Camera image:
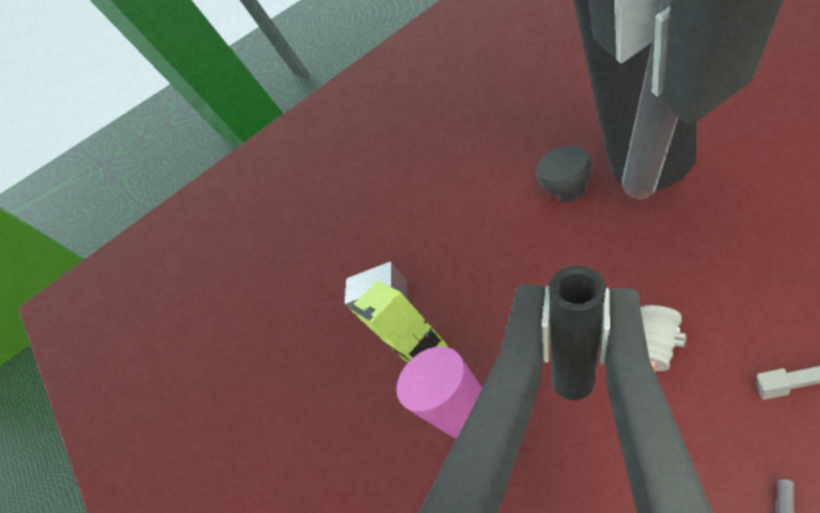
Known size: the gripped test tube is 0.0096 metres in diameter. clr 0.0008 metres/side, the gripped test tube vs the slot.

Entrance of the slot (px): [577, 286]
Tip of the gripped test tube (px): [638, 186]
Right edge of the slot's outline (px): [597, 288]
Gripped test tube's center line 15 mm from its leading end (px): [649, 146]
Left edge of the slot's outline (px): [557, 284]
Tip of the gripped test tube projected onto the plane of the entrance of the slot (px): [630, 232]
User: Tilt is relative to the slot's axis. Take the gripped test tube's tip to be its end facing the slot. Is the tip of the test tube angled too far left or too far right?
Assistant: Too far left
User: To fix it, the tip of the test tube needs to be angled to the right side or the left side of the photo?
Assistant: It needs to be angled to the right side.
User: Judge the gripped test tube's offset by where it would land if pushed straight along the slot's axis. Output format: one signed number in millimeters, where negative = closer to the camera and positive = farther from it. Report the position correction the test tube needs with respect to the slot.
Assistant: -23.8
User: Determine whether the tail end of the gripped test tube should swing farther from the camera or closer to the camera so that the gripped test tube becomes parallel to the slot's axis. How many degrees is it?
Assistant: 10 degrees farther
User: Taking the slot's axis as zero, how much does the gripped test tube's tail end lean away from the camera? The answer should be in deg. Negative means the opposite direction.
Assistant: -10
